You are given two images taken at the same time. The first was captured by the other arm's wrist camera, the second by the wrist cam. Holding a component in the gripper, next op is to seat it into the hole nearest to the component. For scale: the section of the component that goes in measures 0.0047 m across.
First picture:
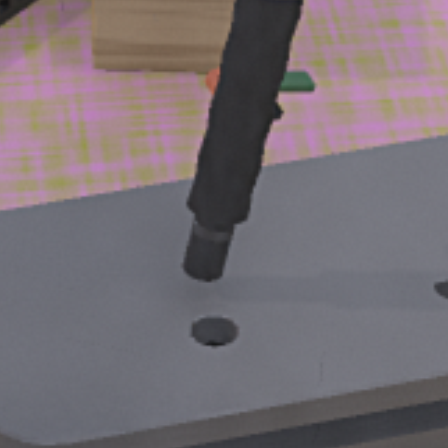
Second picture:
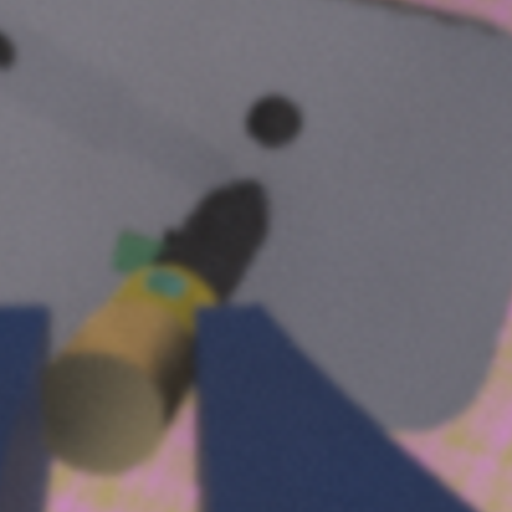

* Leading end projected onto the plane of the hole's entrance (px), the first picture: [201, 287]
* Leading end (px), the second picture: [246, 201]
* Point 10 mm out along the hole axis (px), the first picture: [216, 259]
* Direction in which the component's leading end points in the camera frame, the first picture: [-0.13, 0.81, 0.58]
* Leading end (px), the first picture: [202, 270]
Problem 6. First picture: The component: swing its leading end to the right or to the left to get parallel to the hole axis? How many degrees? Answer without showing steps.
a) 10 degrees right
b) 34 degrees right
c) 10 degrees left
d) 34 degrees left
a
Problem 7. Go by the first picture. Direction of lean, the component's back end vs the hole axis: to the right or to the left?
Right
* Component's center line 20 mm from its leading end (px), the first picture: [240, 116]
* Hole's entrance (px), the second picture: [274, 122]
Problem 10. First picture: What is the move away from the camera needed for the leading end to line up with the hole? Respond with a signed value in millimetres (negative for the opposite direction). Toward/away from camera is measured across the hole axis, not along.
-8
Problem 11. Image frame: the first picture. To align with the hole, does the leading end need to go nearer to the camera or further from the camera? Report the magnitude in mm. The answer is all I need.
Nearer, 8 mm
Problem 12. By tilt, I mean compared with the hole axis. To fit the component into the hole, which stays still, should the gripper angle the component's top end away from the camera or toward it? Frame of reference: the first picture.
Angle the top end 7 degrees toward the camera.
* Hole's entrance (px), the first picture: [214, 330]
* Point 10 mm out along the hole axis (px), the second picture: [281, 143]
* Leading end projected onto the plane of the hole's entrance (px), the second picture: [245, 195]
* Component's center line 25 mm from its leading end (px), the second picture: [194, 275]
